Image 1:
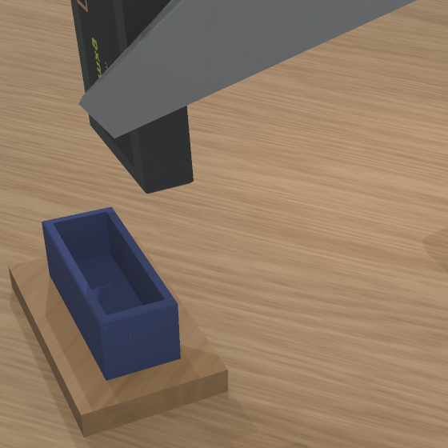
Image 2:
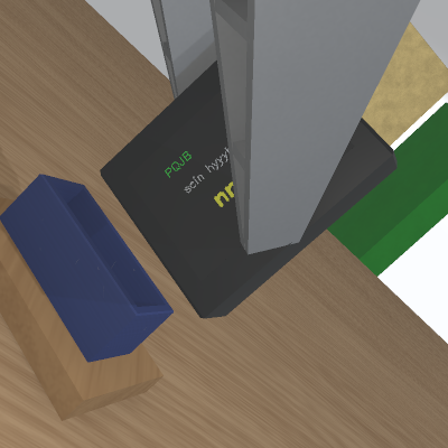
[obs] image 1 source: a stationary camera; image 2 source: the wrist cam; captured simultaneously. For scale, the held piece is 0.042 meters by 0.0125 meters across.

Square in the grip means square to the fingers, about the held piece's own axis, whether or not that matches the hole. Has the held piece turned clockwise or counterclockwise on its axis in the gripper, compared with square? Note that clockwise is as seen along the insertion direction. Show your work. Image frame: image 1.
Across its bottom, its midline runs from [119, 159] to [159, 150]
Square in the fingers, that would run from [119, 154] to [160, 155]
So it's rolled about 30° counterclockwise
So: counterclockwise
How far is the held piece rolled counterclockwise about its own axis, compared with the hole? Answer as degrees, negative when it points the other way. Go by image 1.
1
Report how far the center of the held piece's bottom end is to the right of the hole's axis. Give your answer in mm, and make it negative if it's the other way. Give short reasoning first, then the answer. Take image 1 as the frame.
Bottom at [139, 154], hole at [106, 259]
Gap along the axis ≈ 17.4 mm
Pushed straight in, it lands at [144, 211]
Its miss has a component of 41.9 px right
Scale that way ≈ 3.93 px/mm
Offset = 41.9 / 3.93 = 10.7 mm
So: 10.7
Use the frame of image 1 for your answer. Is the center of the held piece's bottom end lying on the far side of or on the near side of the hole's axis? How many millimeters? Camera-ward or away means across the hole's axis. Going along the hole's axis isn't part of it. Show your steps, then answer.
Image 1: bottom at [139, 154], hole at [106, 259]
Image 2: bottom at [159, 244], hole at [107, 241]
Let g be the gap along the axis, d the offset away from image 1's camera, and s the offset to the right in image 1
s ≈ 10.7 mm
In image 1 it looks 26.6 mm out along the axis: 0.83 g + 0.56 d - 0.01 s = 26.6
In image 2 it looks 7.4 mm out along the axis: 0.92 g - 0.26 d - 0.28 s = 7.4
Solving: g = 17.5 mm, d = 21.8 mm
So: far side, 21.8 mm
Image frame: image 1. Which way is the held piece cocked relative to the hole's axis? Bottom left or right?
right
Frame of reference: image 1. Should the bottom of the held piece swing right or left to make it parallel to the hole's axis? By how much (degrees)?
left, 3°
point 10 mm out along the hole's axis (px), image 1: [102, 226]
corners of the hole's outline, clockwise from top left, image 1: [52, 223], [106, 211], [165, 299], [106, 315]
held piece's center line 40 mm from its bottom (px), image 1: [121, 4]
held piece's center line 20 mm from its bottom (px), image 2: [223, 186]
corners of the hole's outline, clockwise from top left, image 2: [50, 180], [83, 188], [165, 304], [137, 306]
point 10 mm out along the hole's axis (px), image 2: [133, 216]
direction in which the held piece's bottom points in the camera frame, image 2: [-0.74, 0.66, 0.12]
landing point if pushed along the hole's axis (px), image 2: [107, 295]
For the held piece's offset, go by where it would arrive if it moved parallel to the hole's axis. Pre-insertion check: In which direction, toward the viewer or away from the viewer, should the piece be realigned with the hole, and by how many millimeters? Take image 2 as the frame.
Away from the viewer, 22.6 mm
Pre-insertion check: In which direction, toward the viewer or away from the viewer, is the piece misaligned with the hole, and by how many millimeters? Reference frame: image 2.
Toward the viewer, 22.6 mm
